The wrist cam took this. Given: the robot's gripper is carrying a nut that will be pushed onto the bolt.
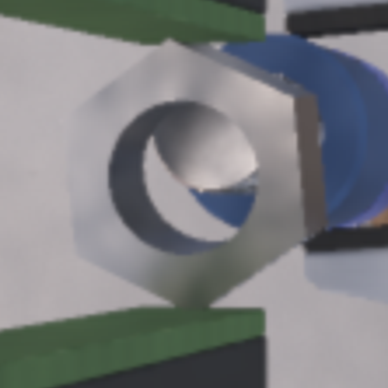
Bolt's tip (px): (211, 125)
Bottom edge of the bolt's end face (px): (205, 191)
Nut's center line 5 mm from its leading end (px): (195, 174)
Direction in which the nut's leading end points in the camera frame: [0.22, -0.08, 0.97]
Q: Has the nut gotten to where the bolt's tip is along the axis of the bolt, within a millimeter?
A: Yes
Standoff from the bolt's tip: 1 mm
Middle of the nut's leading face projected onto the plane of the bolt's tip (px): (216, 169)
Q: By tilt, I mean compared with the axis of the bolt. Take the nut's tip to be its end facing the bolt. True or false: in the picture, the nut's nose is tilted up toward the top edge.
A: True
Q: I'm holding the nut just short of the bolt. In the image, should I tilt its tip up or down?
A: Down
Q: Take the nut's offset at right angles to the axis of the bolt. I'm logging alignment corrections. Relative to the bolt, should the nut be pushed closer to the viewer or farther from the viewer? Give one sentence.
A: It should be pushed farther from the viewer.
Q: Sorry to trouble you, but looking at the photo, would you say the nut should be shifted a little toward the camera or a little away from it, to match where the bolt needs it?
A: away
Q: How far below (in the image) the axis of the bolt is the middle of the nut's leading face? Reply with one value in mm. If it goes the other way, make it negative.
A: +3
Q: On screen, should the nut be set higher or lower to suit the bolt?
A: higher
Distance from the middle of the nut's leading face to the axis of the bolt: 3 mm
